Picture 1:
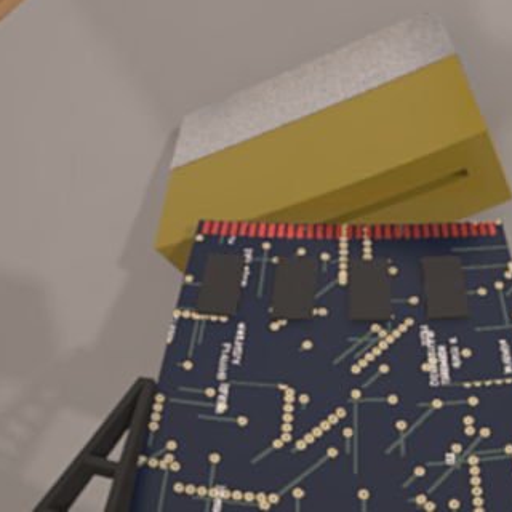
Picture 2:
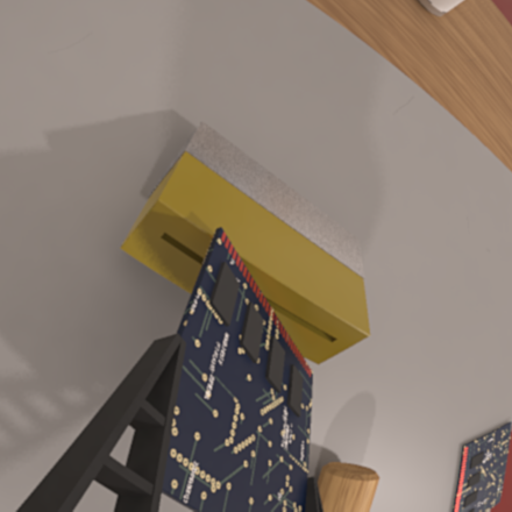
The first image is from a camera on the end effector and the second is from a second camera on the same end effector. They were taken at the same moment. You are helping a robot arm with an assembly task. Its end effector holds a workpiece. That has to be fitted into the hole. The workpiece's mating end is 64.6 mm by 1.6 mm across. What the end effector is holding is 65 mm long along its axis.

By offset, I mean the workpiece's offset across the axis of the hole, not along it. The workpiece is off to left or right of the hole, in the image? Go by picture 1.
Right

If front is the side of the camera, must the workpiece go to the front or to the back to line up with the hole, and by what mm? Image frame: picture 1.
To the back, 2.3 mm.

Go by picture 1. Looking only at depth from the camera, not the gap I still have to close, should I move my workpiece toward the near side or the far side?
Toward the far side.

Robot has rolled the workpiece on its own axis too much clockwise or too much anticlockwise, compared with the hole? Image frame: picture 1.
clockwise

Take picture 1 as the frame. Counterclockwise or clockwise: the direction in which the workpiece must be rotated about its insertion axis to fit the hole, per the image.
counterclockwise

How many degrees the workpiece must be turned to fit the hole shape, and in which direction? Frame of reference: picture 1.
25° counterclockwise

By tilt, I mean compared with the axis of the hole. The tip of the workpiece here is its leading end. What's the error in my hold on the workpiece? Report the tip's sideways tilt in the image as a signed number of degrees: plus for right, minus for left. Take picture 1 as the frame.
4°
